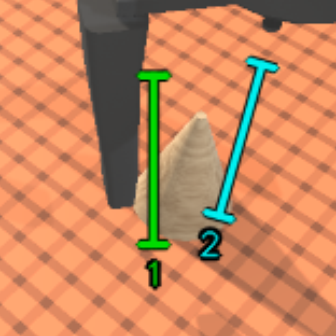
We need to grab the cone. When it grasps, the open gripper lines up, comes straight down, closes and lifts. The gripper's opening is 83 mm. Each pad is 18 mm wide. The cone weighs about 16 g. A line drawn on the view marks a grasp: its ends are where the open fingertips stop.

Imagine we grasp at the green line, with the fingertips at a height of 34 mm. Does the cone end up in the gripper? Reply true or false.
false
